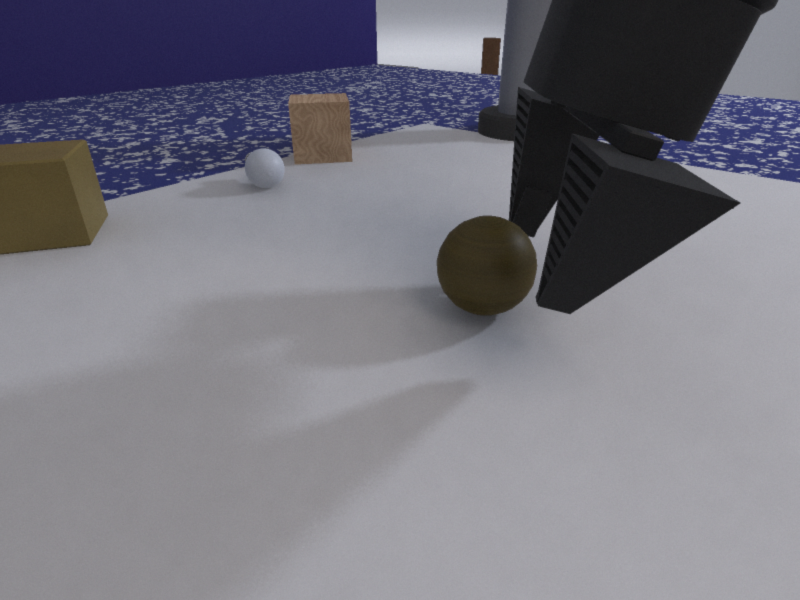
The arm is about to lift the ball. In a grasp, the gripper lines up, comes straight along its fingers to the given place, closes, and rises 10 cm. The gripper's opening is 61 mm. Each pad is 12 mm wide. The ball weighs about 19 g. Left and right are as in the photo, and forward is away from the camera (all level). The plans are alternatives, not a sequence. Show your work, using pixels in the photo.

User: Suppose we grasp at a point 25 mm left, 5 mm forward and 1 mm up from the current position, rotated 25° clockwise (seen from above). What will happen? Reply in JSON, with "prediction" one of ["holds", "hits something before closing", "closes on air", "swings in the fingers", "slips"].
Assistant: Open fingertips: (439, 288) and (493, 231)
Their height above the table: 22 mm
Way in: clear.
The fingers overlap it by 19 mm from their tips.
Width at the pads: 38 mm
Once gripped, the pads press on it about 15° from head-on.
Weight: about 19 g
Center of mass: (486, 265)
The pads can hold that.
Answer: {"prediction": "holds"}

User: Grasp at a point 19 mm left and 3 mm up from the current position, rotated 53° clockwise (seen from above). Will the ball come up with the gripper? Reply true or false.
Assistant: Open fingertips: (426, 275) and (541, 238)
Their height above the table: 24 mm
Way in: clear.
The fingers overlap it by 15 mm from their tips.
Width at the pads: 37 mm
Once gripped, the pads press on it about 10° from head-on.
Weight: about 19 g
Center of mass: (486, 265)
The pads can hold that.
Answer: true

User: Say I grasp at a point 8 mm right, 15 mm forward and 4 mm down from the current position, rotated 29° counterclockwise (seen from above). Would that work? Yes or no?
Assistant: Open fingertips: (501, 232) and (596, 286)
Their height above the table: 17 mm
Way in: clear.
Between the pads: nothing. They close 5 mm to the side of it.
Answer: No

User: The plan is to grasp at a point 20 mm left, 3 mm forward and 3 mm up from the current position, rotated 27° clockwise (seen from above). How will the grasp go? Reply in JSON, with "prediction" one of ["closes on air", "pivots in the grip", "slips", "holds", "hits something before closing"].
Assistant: Open fingertips: (453, 286) and (509, 229)
Their height above the table: 24 mm
Way in: clear.
The fingers overlap it by 16 mm from their tips.
Width at the pads: 37 mm
Once gripped, the pads press on it about 10° from head-on.
Weight: about 19 g
Center of mass: (486, 265)
The pads can hold that.
Answer: {"prediction": "holds"}

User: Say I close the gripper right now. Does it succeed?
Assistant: Open fingertips: (550, 301) and (522, 234)
Their height above the table: 21 mm
Way in: clear.
The fingers overlap it by 10 mm from their tips.
They meet a corner or a slope.
That's too steep for friction to hold.
Answer: No

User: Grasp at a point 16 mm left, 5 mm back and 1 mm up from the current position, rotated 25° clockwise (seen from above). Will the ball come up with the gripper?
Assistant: Open fingertips: (468, 302) and (518, 240)
Their height above the table: 21 mm
Way in: clear.
The fingers overlap it by 17 mm from their tips.
Width at the pads: 38 mm
Once gripped, the pads press on it about 10° from head-on.
Weight: about 19 g
Center of mass: (486, 265)
The pads can hold that.
Answer: Yes
